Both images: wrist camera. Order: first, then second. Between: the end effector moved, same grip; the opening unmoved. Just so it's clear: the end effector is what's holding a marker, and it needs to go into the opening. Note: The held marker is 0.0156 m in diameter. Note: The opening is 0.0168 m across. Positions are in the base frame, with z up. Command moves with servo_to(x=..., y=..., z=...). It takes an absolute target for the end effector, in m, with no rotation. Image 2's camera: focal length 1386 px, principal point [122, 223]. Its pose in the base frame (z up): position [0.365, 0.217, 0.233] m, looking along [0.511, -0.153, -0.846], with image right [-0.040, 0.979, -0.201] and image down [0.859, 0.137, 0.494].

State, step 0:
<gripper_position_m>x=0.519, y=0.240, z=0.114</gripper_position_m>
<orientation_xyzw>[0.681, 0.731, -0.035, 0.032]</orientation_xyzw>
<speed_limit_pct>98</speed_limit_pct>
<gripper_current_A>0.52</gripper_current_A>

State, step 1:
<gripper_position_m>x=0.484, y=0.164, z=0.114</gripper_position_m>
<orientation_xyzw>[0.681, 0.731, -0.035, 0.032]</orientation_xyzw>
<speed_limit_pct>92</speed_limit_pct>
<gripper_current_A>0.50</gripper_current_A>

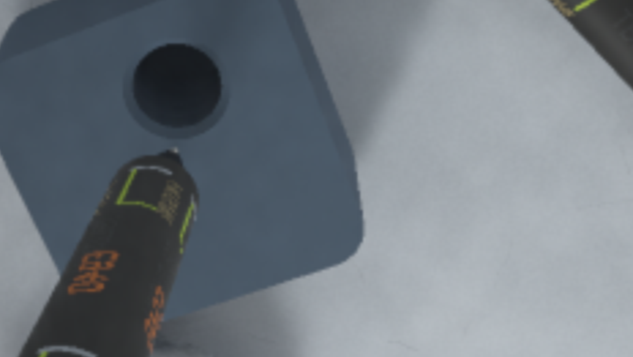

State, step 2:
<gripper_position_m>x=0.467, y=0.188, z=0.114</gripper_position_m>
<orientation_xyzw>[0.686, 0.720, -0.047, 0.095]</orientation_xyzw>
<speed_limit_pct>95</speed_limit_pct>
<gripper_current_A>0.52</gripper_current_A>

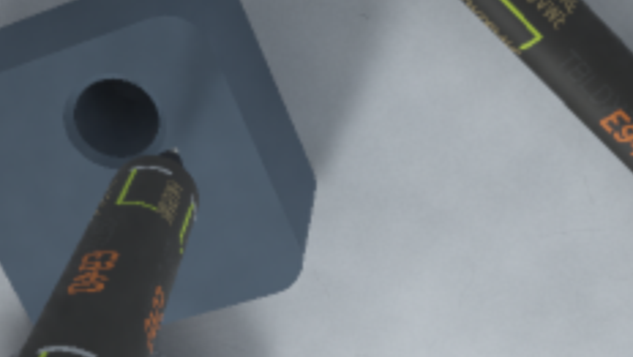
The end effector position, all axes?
x=0.467, y=0.188, z=0.114
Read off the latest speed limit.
95%
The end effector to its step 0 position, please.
servo_to(x=0.519, y=0.240, z=0.114)
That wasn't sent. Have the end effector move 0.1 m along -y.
servo_to(x=0.467, y=0.088, z=0.114)
